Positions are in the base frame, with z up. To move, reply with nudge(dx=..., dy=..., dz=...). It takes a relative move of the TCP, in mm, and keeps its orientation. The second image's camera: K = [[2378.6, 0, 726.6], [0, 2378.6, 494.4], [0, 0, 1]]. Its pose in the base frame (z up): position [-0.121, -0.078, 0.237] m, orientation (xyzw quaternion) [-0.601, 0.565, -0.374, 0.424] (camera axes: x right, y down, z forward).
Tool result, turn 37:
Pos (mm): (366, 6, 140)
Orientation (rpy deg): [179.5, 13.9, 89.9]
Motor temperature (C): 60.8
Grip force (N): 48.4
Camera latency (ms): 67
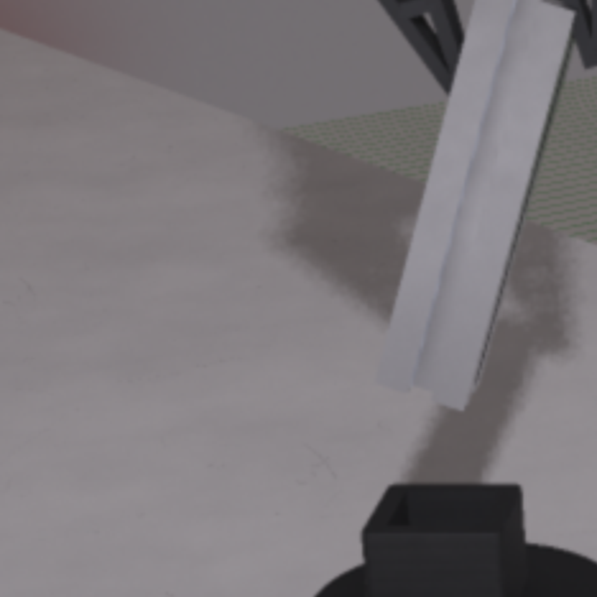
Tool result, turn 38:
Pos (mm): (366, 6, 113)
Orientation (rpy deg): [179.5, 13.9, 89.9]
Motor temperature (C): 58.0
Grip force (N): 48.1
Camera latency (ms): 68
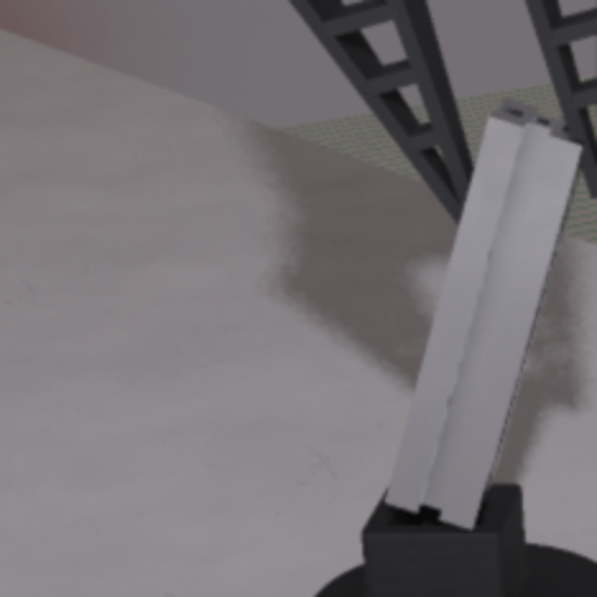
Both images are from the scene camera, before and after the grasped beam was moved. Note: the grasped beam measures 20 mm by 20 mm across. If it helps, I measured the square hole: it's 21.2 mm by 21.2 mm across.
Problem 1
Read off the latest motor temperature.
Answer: 58.0 C
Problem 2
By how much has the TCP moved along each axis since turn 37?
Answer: (0, 0, -27)
